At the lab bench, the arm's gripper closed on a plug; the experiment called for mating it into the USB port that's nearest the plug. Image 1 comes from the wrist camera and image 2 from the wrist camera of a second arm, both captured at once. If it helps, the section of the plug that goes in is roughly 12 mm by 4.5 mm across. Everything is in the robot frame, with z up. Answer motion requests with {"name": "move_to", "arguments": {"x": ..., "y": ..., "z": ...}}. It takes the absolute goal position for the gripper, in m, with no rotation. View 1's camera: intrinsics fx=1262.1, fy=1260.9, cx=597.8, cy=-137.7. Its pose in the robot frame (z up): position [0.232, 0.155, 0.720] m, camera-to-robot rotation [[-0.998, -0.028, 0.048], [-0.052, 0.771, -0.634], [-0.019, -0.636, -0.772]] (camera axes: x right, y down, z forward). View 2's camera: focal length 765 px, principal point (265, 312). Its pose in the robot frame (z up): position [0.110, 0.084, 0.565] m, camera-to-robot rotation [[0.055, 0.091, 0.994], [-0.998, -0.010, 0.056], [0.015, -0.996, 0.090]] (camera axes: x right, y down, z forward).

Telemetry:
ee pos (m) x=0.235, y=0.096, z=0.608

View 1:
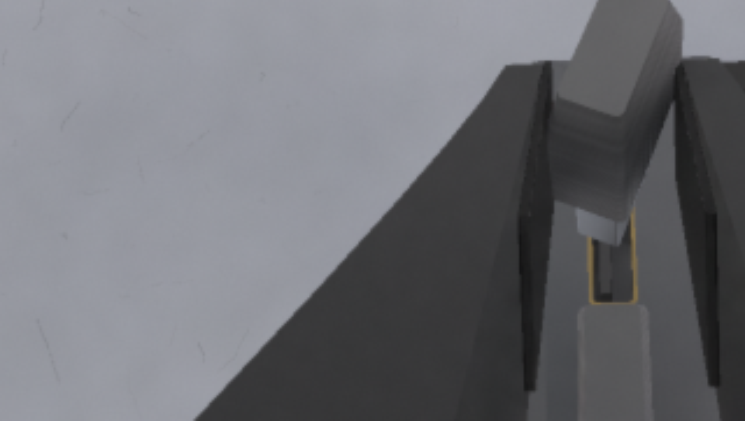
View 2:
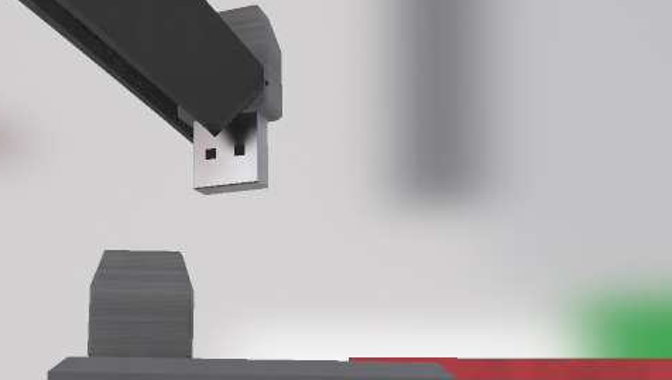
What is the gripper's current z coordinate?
0.608 m
